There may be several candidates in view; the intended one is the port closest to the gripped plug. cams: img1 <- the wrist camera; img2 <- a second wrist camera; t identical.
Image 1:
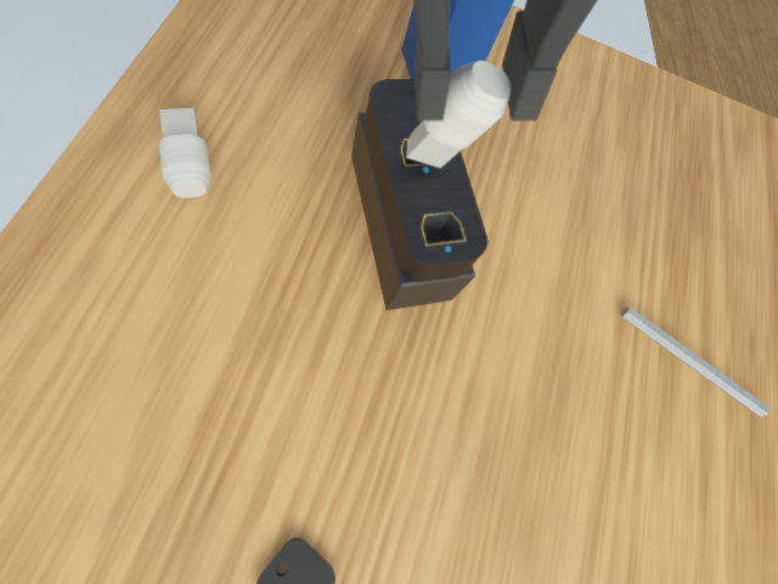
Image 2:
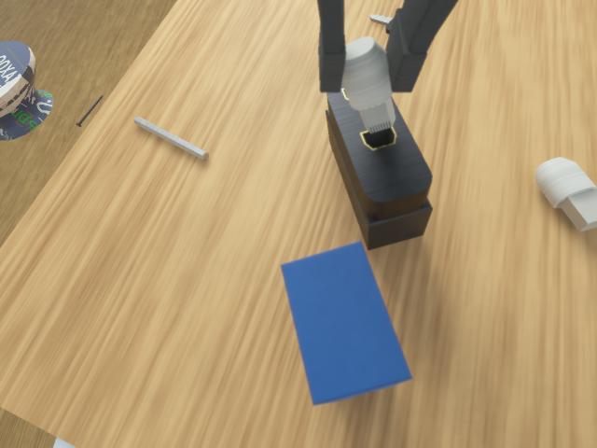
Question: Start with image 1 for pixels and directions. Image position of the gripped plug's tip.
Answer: (423, 149)

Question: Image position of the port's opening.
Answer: (420, 151)

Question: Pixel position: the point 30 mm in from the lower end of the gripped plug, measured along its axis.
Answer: (473, 99)

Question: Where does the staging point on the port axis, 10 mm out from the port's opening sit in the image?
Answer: (427, 133)

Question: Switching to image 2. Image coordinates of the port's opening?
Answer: (379, 137)

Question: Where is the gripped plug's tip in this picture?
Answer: (380, 122)

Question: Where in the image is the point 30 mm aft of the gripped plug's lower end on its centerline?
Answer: (362, 67)

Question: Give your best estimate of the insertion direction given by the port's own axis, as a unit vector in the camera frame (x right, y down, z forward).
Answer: [0.18, 0.44, 0.88]

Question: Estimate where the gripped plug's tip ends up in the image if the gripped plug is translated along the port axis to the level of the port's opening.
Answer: (379, 131)

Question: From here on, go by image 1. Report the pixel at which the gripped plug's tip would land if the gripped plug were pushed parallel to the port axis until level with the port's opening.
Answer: (419, 159)

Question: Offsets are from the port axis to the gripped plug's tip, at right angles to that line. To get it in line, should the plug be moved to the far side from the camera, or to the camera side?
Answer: To the far side from the camera, 4 mm.

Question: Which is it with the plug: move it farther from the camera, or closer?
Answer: Move it farther from the camera, 4 mm.

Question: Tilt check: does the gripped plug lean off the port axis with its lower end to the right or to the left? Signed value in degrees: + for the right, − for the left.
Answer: -16

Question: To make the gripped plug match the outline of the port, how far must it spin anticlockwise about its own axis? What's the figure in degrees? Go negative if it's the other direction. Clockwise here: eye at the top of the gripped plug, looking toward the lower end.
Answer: 13
